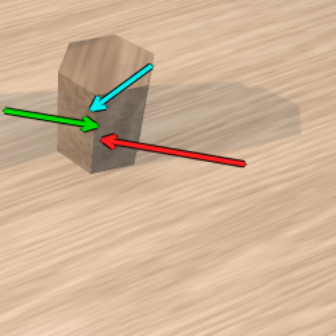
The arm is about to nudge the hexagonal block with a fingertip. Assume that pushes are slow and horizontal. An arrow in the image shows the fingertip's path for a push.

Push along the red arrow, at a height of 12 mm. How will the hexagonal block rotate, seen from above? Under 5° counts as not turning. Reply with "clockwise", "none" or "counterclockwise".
clockwise
